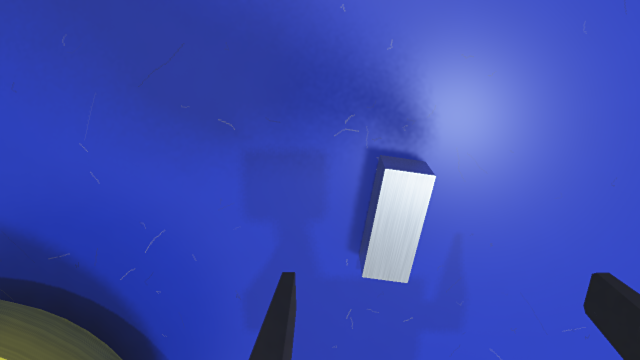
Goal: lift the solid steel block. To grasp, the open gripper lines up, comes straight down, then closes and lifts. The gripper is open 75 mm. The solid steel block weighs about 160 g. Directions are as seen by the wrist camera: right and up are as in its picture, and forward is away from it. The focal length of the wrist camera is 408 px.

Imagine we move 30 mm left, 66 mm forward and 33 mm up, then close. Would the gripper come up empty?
Yes

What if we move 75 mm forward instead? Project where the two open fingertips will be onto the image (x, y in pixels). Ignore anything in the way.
(305, 243) and (475, 244)

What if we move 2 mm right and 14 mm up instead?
(302, 236) and (594, 236)

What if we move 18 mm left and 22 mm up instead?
(225, 204) and (516, 204)
